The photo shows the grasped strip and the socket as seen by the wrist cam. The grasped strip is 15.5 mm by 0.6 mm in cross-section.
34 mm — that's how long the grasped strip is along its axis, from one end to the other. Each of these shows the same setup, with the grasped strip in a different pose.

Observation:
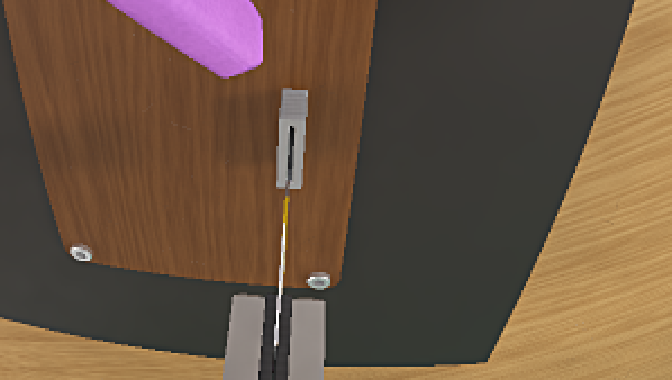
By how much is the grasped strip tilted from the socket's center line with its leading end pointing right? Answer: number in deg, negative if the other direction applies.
0.0

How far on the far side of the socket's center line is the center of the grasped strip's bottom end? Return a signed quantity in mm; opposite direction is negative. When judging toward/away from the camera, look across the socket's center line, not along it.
0.0
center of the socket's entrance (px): x=290, y=155

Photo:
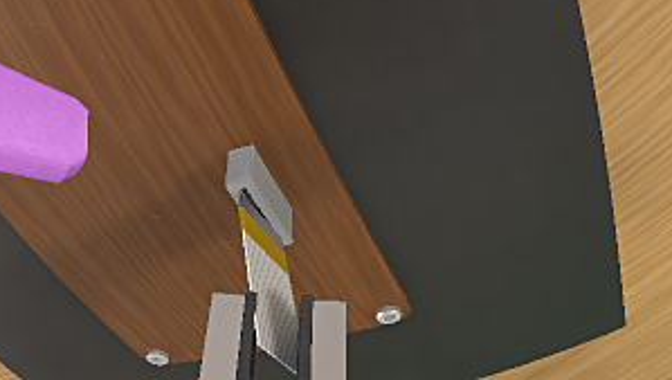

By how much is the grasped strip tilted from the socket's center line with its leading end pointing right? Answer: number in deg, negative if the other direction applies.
-7.0

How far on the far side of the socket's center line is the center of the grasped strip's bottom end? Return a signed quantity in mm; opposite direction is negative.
-0.2
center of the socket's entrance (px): x=260, y=216

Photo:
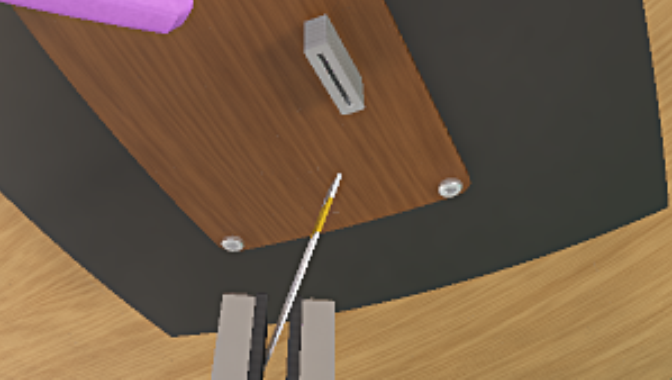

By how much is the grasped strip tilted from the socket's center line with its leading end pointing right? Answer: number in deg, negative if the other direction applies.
21.4

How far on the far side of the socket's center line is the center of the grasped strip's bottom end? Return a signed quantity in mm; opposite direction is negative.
-2.4
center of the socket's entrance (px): x=335, y=81

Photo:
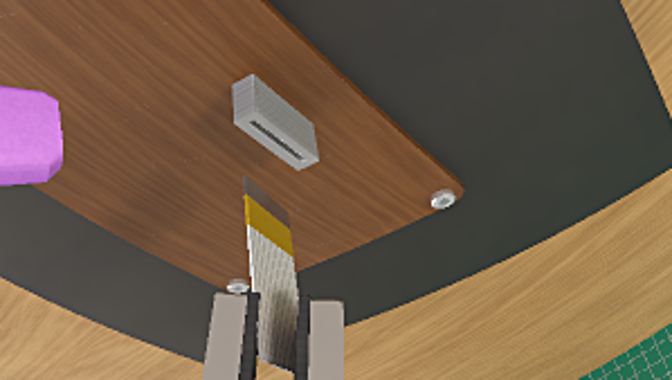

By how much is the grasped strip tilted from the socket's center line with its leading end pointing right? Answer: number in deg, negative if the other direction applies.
0.3

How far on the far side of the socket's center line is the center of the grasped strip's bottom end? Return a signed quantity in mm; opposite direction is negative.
4.1
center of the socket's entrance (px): x=278, y=142

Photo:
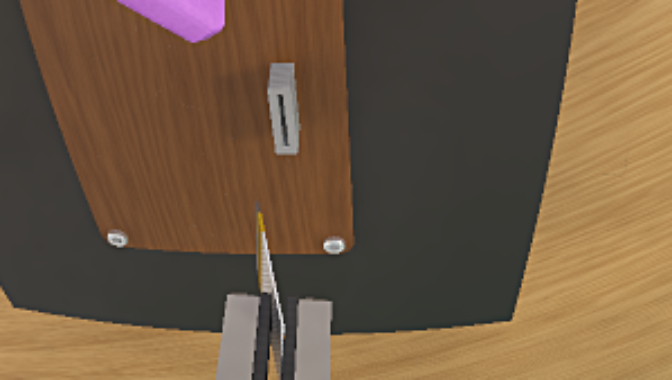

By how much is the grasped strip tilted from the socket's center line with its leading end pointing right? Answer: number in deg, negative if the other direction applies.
-9.8

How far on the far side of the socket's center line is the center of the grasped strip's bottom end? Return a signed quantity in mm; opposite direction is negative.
1.1
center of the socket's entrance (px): x=283, y=122
